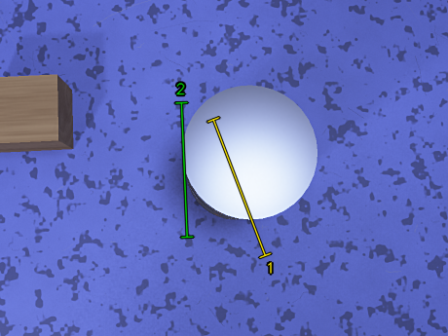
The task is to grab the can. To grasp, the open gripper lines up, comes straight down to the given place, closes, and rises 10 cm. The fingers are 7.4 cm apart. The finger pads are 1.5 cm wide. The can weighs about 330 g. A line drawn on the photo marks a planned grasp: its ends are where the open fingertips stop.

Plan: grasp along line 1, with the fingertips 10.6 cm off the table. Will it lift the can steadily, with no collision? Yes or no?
No
